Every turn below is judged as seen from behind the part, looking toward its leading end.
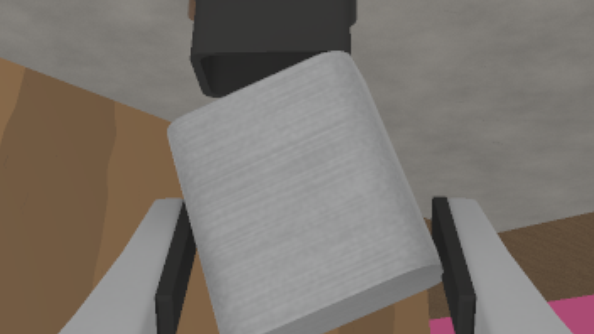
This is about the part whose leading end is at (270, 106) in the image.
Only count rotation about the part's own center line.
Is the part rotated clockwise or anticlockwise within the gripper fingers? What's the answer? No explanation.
Anticlockwise
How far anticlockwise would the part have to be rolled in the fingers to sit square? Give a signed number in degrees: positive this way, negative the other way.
-15.4
